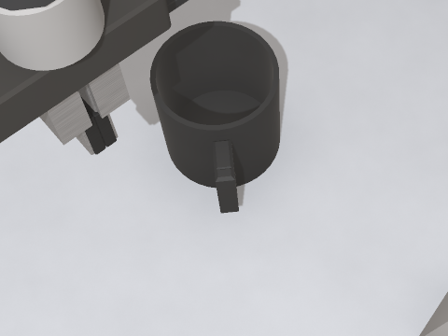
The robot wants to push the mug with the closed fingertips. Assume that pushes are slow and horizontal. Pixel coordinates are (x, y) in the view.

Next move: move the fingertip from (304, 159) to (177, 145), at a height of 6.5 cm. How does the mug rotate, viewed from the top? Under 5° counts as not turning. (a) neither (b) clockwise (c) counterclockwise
b
